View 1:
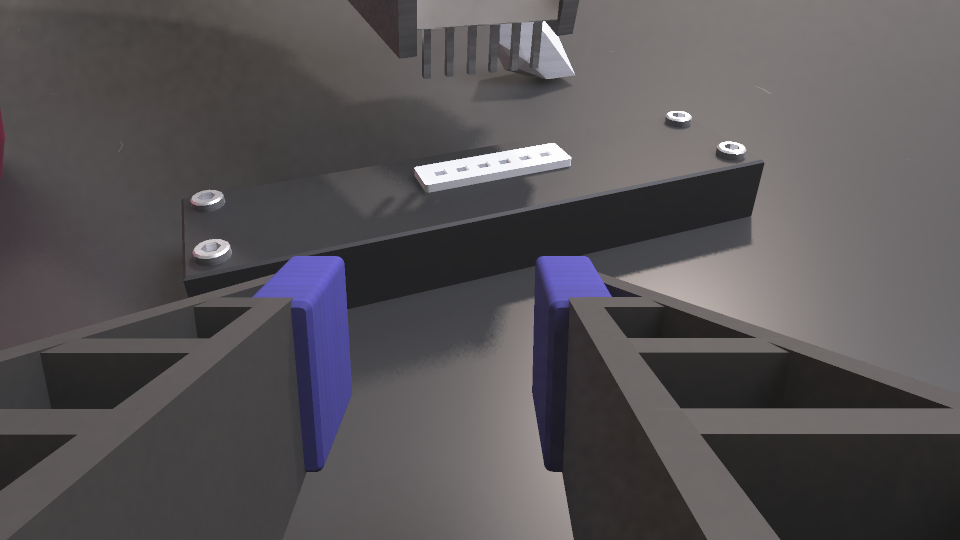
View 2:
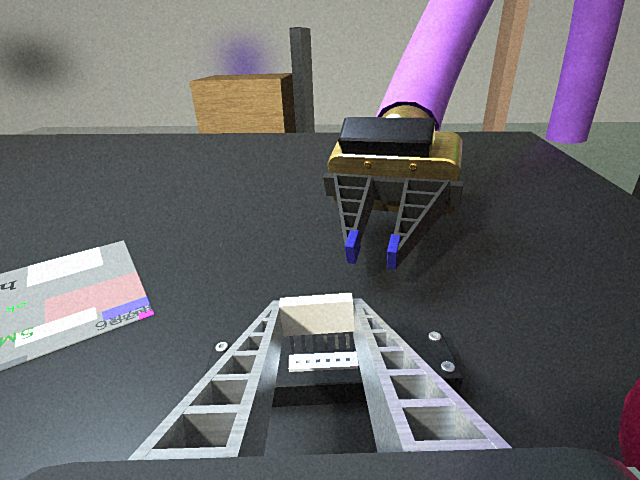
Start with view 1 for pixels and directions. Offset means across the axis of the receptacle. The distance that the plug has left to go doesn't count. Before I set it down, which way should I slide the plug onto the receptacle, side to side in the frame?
Right

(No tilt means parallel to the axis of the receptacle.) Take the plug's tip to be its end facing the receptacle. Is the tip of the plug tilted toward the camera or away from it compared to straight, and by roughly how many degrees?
Away from the camera, 2°

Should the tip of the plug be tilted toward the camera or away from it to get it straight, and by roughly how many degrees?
Toward the camera, 2°

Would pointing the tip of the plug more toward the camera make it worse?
No

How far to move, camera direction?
9 mm toward the camera.

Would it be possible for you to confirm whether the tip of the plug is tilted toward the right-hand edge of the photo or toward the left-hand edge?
It is tilted toward the left-hand edge.
